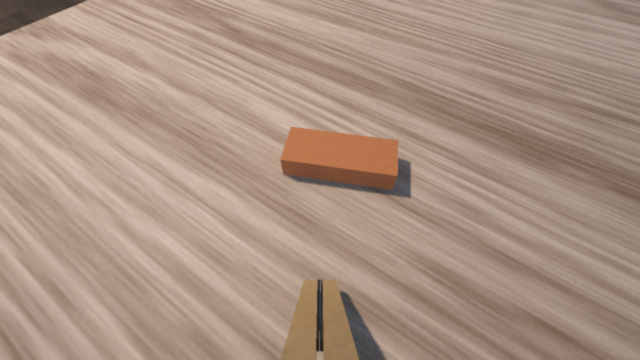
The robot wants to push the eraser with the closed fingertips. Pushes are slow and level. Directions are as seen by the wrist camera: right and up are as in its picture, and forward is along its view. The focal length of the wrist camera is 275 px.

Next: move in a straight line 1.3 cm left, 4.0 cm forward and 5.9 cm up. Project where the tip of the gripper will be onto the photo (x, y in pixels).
(295, 142)

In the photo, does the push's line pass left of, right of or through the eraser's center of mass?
Left of it

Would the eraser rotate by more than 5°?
Yes.

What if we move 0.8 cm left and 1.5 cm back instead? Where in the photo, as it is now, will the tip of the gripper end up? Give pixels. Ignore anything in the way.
(294, 301)

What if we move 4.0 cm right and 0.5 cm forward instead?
(419, 279)

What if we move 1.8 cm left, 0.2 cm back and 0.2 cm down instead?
(273, 290)
